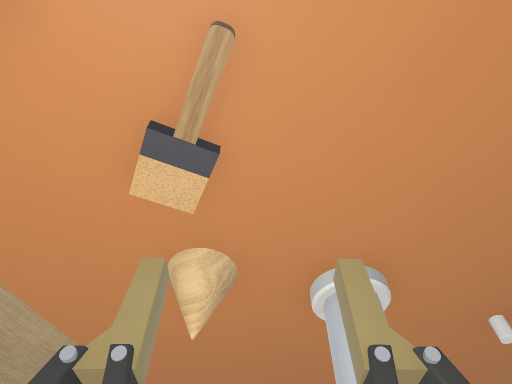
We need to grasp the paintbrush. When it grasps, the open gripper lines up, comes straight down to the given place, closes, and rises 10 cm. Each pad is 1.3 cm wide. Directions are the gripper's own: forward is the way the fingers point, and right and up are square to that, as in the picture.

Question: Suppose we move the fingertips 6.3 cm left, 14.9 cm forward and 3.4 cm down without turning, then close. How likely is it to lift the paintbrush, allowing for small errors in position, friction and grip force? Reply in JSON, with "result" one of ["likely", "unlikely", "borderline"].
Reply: {"result": "borderline"}

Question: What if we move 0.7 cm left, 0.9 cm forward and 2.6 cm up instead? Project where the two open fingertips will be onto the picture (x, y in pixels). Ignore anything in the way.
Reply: (145, 205) and (324, 207)

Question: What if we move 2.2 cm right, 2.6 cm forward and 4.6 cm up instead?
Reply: (221, 135) and (398, 137)

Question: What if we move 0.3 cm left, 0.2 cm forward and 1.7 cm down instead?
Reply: (167, 289) and (321, 289)

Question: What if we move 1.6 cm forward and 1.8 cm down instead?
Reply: (180, 265) and (323, 266)

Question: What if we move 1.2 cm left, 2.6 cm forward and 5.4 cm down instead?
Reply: (169, 294) and (290, 294)

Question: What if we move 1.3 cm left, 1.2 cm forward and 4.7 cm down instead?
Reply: (161, 310) and (292, 311)

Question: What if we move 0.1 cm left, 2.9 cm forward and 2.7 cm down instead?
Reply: (185, 258) and (315, 259)
